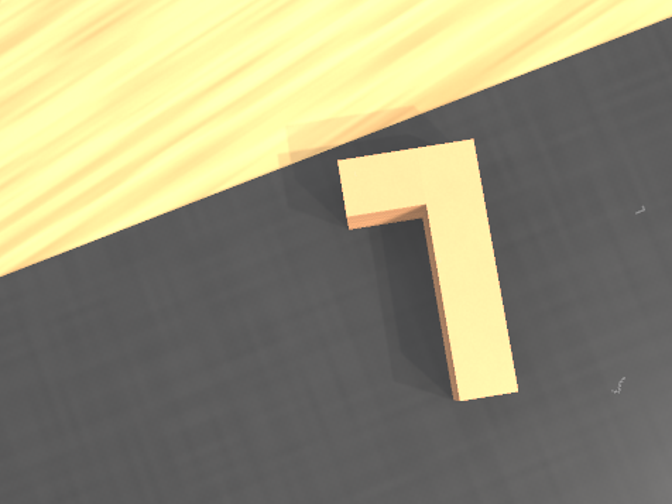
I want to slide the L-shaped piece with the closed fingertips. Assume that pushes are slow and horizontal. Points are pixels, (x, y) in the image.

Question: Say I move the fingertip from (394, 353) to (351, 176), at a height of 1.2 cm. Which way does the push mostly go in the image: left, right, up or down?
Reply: up

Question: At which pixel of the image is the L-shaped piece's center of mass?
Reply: (443, 253)

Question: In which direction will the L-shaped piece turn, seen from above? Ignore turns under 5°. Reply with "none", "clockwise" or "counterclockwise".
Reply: clockwise
